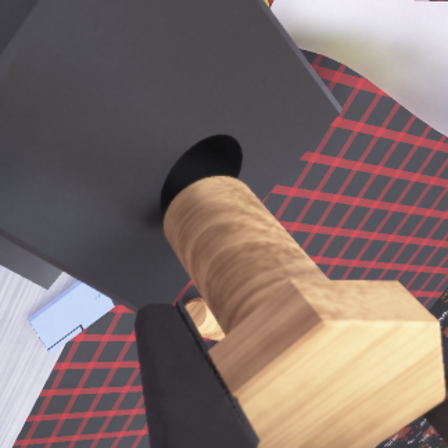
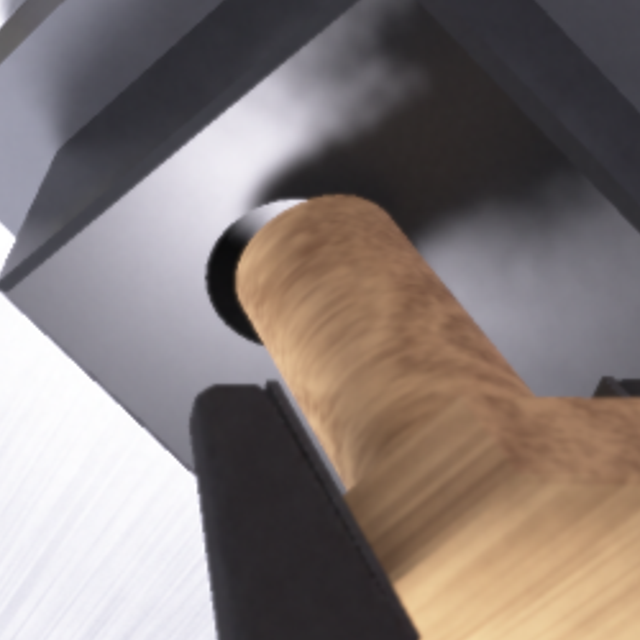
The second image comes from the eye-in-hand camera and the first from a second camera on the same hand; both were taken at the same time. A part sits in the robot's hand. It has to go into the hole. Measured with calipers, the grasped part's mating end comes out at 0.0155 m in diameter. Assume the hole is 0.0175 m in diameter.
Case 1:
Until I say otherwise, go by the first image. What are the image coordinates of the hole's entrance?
[201, 181]

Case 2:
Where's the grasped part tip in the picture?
[204, 211]

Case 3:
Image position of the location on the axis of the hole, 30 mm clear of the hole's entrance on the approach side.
[338, 268]

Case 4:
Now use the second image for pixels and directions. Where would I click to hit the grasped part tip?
[309, 255]

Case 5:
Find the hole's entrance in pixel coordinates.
[294, 277]

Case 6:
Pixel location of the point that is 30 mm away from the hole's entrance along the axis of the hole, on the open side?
[276, 438]

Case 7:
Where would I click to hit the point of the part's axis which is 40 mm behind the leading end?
[491, 522]

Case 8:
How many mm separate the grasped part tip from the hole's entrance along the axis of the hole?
3 mm

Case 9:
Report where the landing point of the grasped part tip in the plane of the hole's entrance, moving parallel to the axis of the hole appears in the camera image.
[310, 241]

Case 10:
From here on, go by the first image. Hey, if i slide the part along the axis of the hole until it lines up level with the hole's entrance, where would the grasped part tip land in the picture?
[192, 203]

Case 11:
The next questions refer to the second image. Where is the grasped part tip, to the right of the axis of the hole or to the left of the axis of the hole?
Right

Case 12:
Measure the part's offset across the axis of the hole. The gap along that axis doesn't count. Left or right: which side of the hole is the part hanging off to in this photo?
right

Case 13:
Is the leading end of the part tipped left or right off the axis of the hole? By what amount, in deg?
Left, 21°

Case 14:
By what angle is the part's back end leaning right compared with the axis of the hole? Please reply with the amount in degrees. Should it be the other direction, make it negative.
21

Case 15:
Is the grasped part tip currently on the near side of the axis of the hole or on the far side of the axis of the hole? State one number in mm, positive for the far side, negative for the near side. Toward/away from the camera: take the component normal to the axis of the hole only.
-4

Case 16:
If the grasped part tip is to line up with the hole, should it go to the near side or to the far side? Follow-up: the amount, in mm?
Far side, 4 mm

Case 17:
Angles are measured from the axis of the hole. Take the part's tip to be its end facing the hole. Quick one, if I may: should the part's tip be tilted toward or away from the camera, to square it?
Away

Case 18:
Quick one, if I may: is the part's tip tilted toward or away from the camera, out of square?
Toward

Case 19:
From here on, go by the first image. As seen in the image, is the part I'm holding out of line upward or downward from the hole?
downward

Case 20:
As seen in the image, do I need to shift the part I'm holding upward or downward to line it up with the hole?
upward

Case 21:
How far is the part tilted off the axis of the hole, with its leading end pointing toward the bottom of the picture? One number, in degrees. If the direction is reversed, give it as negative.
-10
